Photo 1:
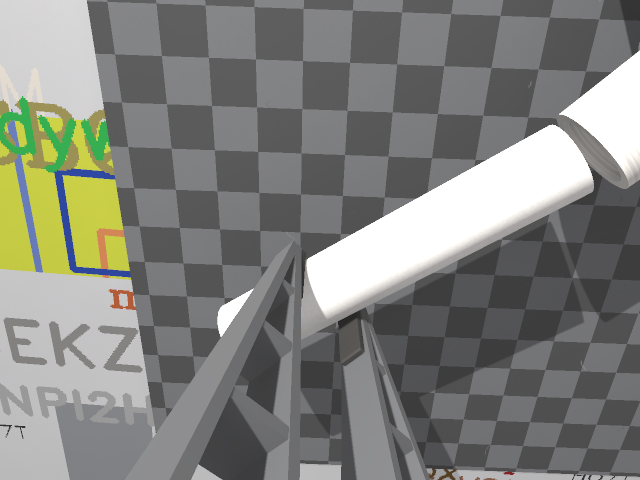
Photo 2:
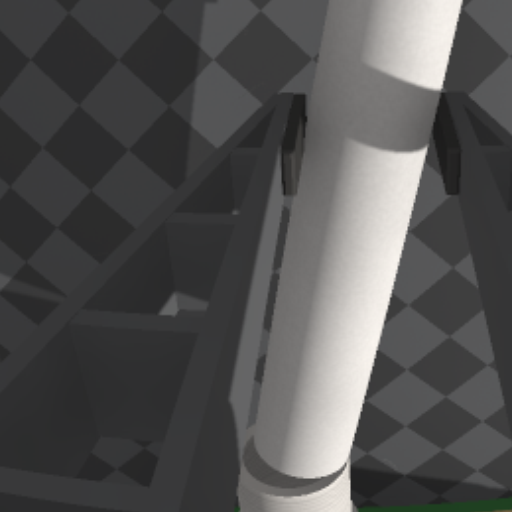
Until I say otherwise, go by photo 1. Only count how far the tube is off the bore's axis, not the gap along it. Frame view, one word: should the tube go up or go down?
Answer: down

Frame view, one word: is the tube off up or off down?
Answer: up

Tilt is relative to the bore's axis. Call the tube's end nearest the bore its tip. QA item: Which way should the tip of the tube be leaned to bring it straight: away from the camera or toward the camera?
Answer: The tip should be leaned 6° toward the camera.

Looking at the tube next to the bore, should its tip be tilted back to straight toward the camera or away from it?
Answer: Its tip should be tilted back toward the camera.

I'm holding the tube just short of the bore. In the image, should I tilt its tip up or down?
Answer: Up

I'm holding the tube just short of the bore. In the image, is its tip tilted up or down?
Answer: Down

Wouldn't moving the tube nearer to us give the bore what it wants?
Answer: No

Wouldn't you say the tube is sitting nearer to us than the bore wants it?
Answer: Yes

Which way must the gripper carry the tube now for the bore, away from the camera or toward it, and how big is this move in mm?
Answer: Away from the camera, 3.1 mm.
